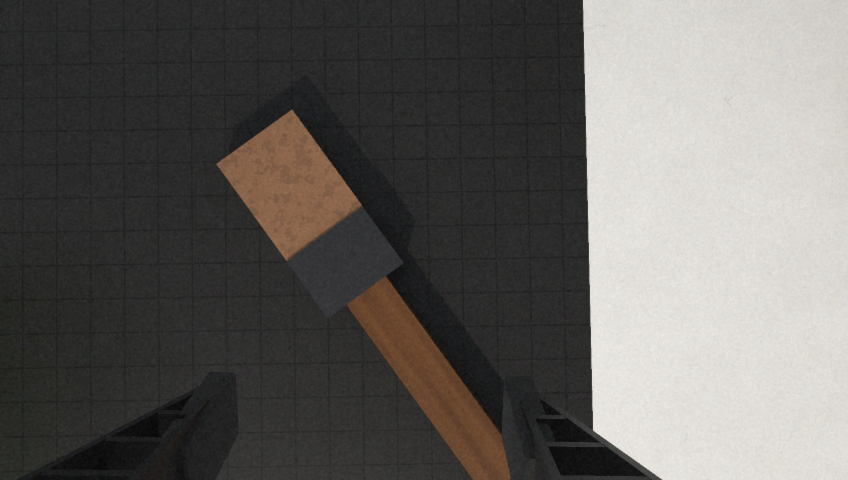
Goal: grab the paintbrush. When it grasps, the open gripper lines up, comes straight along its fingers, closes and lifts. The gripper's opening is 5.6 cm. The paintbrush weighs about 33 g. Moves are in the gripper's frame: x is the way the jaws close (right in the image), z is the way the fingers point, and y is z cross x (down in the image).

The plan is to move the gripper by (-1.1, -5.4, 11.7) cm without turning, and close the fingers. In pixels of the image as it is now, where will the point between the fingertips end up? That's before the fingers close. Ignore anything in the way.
(361, 115)

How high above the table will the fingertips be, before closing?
2.5 cm

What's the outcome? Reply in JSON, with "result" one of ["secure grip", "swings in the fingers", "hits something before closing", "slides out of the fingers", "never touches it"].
{"result": "never touches it"}

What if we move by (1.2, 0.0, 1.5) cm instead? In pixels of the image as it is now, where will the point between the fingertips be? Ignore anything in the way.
(426, 376)

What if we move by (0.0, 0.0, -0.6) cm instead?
(368, 418)

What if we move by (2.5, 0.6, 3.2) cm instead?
(474, 371)

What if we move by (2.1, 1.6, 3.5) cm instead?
(460, 402)

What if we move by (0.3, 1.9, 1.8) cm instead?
(388, 443)

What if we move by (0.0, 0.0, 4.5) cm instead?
(382, 330)
